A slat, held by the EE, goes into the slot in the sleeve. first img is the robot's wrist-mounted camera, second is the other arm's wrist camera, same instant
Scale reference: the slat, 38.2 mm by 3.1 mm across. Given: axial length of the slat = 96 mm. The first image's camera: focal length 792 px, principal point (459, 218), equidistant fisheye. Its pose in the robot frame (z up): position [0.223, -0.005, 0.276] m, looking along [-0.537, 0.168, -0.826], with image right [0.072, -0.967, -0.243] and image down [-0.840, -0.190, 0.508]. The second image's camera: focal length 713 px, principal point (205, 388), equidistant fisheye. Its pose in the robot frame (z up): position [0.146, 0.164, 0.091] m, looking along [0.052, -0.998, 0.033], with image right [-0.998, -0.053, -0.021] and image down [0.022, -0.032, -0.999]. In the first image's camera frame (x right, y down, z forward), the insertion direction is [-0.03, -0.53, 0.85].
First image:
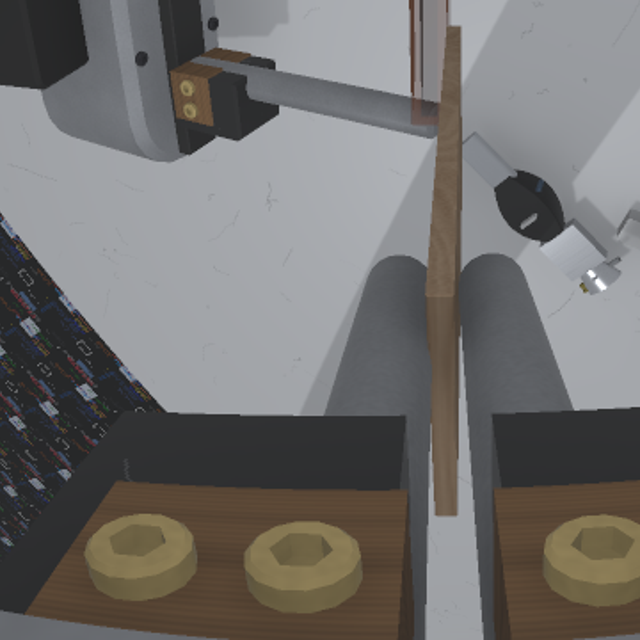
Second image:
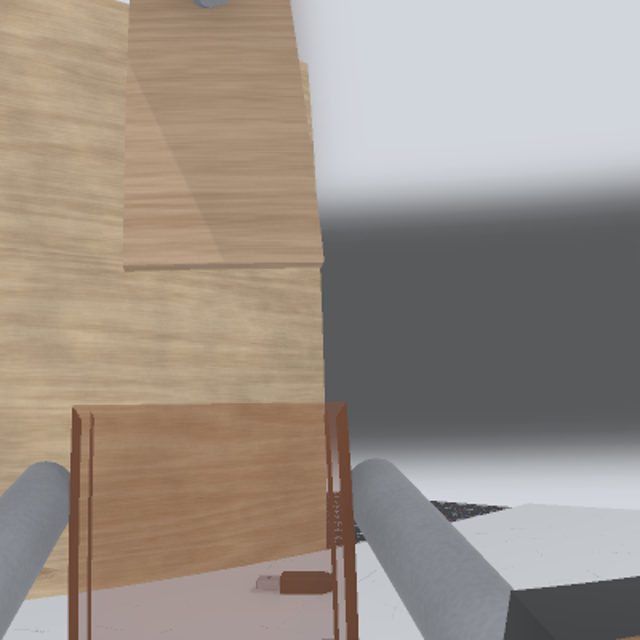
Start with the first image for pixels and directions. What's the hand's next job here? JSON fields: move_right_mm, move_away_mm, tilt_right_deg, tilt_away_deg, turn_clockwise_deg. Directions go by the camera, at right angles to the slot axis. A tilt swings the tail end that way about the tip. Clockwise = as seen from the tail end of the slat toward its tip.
{"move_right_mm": -6.0, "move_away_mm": -3.4, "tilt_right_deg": 2, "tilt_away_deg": 1, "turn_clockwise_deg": 1}
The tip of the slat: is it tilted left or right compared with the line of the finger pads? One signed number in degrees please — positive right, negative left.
2.0
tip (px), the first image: (454, 106)
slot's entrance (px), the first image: (428, 47)
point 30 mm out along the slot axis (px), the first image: (427, 92)
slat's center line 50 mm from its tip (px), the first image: (450, 223)
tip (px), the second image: (224, 266)
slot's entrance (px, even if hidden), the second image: (209, 411)
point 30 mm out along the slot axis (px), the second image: (206, 252)
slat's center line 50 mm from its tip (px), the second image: (213, 67)
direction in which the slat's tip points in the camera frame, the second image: [0.03, 0.96, -0.27]
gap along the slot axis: 30 mm
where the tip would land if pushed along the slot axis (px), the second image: (228, 420)
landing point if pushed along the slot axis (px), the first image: (452, 59)
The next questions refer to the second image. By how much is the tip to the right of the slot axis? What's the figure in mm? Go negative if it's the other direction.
3
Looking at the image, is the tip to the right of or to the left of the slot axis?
right
